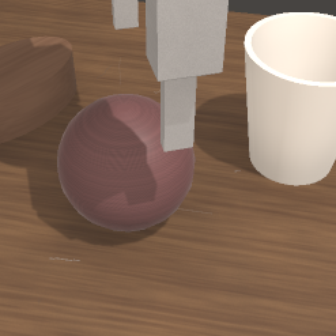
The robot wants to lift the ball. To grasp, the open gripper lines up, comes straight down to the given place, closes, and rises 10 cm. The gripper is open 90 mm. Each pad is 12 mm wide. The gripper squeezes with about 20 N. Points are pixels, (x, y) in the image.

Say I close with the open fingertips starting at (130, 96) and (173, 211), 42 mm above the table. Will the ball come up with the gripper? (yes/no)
yes
